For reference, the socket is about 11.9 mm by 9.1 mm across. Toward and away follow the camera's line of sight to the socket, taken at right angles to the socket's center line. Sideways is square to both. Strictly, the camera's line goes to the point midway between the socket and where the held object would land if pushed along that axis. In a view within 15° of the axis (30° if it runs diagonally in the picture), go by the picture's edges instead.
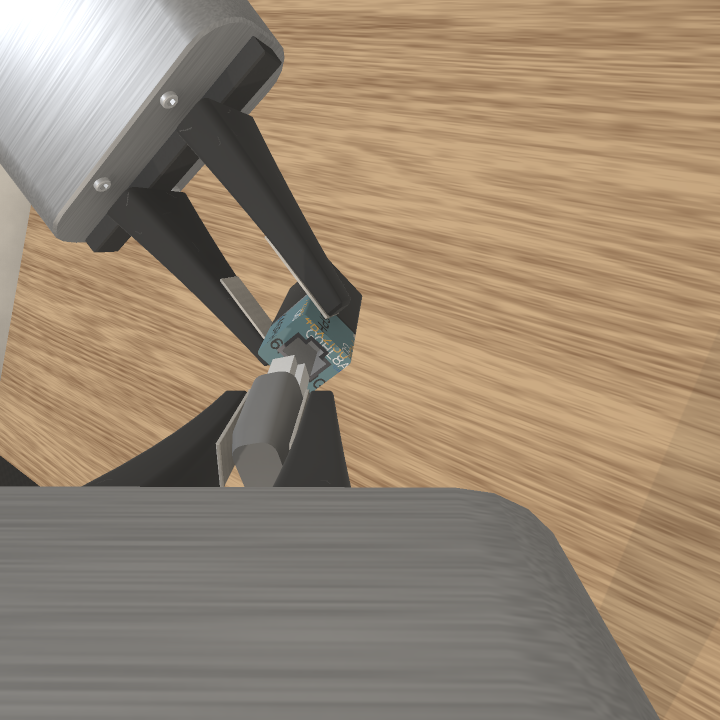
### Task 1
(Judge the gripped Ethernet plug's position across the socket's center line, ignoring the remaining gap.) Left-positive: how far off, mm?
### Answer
3 mm

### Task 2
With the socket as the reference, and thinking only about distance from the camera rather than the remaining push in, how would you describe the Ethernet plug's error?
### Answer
Further from the camera than the target

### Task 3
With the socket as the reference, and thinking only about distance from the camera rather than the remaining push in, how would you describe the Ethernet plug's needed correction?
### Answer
Closer to the camera

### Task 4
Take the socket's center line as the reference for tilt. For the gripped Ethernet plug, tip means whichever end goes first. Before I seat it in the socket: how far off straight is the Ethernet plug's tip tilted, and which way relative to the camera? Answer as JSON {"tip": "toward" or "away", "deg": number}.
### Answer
{"tip": "away", "deg": 4.0}

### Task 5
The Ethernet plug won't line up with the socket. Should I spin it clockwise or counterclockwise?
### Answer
Spin it 29.3° counterclockwise.

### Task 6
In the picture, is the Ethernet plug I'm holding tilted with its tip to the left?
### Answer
Yes

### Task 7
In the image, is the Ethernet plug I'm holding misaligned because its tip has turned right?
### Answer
No
